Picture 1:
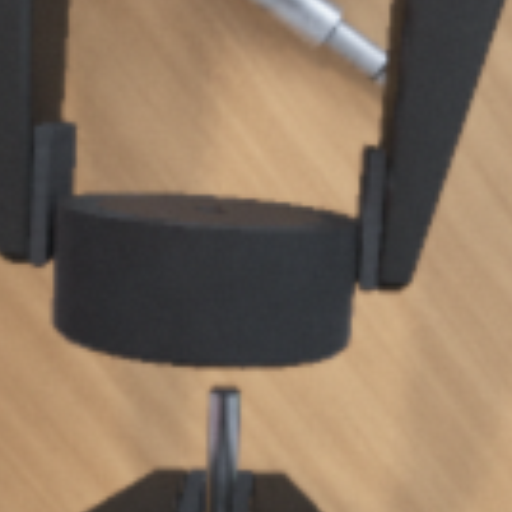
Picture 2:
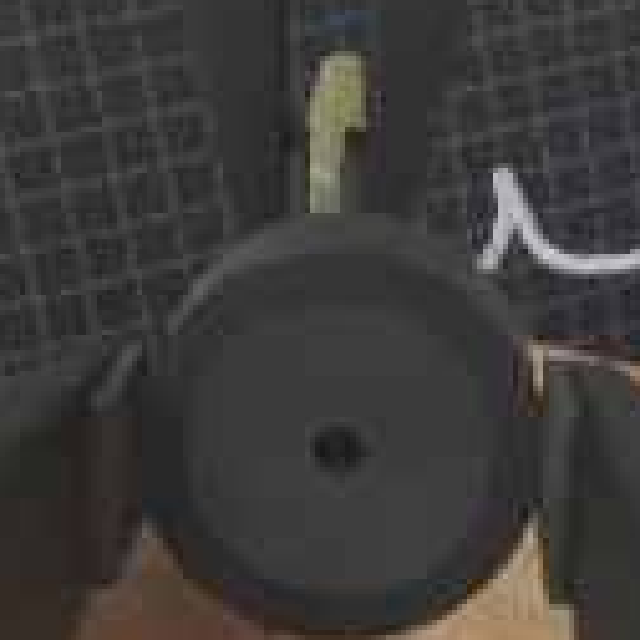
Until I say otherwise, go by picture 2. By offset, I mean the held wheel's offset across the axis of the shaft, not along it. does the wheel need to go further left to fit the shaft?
yes
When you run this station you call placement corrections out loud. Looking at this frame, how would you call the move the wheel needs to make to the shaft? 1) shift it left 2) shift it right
1
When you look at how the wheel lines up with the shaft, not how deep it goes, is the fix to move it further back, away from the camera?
No
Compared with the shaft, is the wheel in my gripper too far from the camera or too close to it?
It's too far from the camera.
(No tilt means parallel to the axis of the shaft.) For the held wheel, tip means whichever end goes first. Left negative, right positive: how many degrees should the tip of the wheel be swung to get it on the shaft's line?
-2.4°
